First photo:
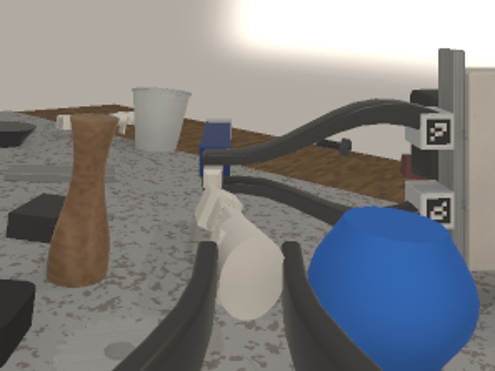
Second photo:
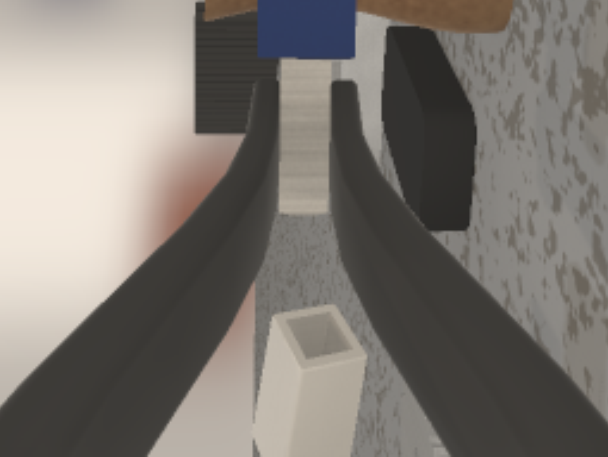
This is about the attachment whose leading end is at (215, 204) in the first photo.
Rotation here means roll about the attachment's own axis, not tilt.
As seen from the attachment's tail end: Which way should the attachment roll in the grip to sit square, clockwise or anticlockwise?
Anticlockwise
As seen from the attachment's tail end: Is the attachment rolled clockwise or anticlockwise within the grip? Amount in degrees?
24° clockwise
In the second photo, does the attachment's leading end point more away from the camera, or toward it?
Toward
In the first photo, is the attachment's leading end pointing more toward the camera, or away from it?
Away
